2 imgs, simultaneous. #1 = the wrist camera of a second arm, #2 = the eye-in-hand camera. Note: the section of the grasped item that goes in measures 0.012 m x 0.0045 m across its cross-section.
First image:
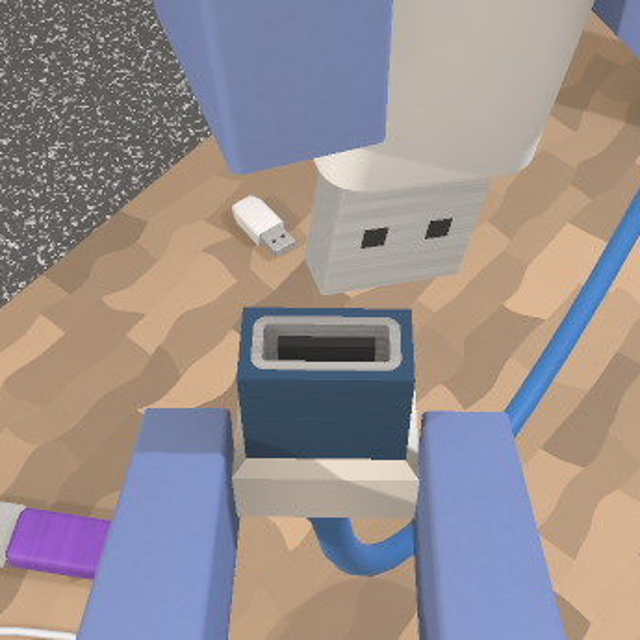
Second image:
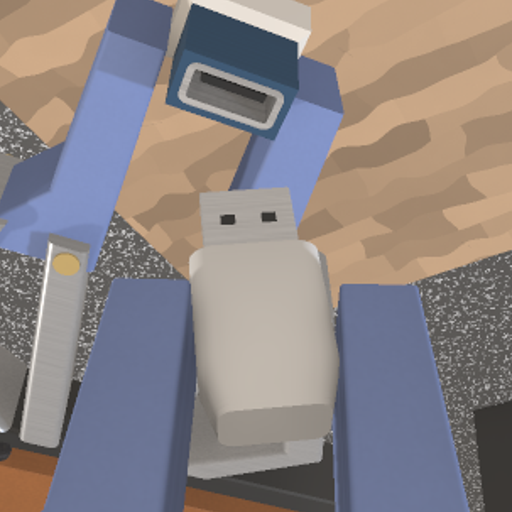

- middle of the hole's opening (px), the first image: (326, 342)
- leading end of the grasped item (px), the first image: (381, 266)
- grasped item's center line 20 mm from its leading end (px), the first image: (441, 41)
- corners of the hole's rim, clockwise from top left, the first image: (264, 323), (389, 325), (390, 362), (261, 361)
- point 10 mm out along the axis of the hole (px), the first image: (326, 267)
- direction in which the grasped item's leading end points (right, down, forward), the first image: [-0.15, 0.57, 0.81]
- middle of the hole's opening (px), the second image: (231, 97)
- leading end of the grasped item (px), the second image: (244, 200)
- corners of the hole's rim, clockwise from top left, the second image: (195, 68), (277, 97), (265, 124), (184, 96)
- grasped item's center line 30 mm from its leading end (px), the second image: (269, 382)
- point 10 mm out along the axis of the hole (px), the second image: (227, 138)
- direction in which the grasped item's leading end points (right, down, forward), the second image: [-0.11, -0.77, 0.63]
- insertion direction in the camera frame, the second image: [0.02, -0.73, 0.68]
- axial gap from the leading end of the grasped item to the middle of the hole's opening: 15.1 mm
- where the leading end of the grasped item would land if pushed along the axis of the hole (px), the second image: (248, 135)
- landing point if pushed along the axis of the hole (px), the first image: (373, 384)
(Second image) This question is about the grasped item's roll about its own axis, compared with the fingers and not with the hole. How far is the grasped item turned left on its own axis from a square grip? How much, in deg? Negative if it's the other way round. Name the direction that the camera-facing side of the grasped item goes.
0
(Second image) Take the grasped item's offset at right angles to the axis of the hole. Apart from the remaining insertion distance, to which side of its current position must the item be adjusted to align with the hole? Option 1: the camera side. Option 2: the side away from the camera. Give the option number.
1
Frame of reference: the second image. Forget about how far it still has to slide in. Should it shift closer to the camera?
Yes
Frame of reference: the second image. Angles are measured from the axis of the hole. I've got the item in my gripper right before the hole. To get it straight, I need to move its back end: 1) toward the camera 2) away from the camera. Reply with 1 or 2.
1
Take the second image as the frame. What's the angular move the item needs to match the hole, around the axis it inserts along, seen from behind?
21 degrees clockwise
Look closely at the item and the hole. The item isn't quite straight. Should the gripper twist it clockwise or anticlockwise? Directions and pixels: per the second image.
clockwise
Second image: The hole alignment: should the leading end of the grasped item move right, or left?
left
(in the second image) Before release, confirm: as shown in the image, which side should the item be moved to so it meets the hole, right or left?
Left
